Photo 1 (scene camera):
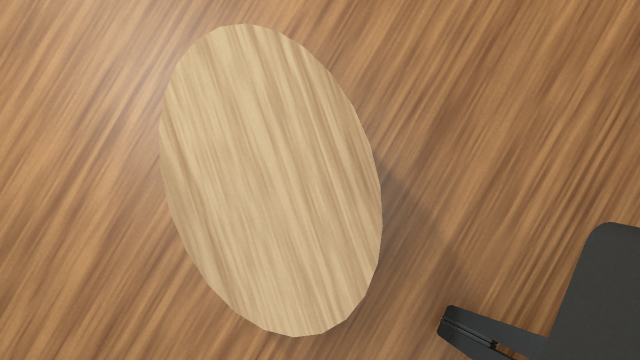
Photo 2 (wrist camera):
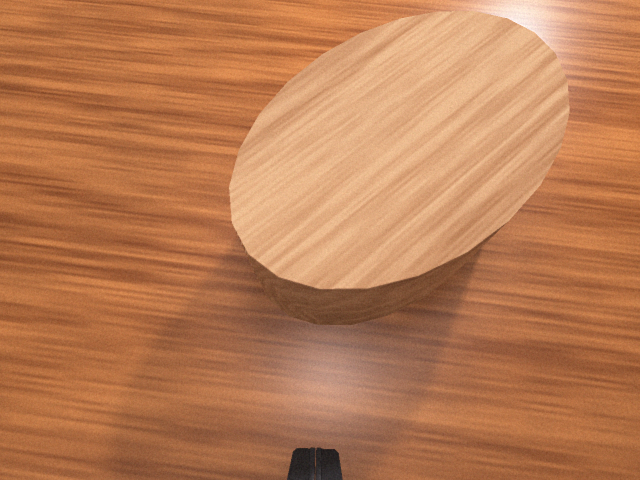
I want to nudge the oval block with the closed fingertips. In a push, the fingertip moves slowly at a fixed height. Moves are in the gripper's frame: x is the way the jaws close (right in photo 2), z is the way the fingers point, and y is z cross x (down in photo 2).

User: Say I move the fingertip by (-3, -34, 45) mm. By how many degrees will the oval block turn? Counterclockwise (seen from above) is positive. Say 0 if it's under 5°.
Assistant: -13

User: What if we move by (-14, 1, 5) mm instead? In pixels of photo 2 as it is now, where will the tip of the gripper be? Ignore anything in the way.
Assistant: (266, 437)
